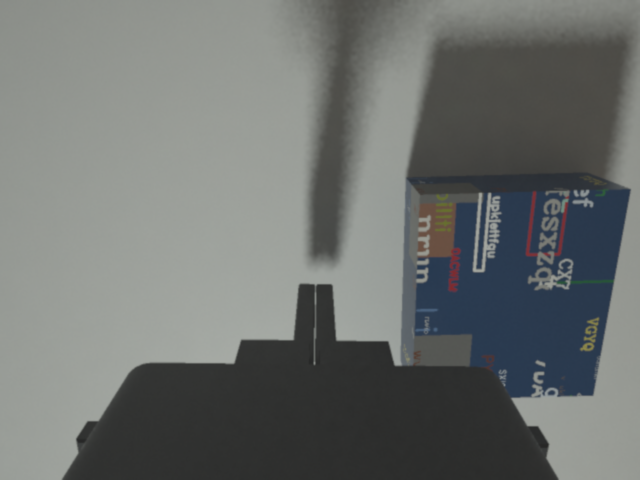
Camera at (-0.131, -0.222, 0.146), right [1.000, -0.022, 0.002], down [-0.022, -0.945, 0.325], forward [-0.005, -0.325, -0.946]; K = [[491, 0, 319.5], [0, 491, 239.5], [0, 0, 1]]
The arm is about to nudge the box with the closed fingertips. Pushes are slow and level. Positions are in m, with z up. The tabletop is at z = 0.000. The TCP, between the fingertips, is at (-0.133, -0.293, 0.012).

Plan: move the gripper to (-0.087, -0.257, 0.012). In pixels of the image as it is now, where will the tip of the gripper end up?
(478, 196)

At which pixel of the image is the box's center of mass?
(499, 286)

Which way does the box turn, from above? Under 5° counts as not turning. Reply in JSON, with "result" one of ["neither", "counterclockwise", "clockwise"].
{"result": "clockwise"}

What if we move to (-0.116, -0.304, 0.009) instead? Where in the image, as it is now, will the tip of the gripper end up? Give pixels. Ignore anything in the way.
(371, 339)
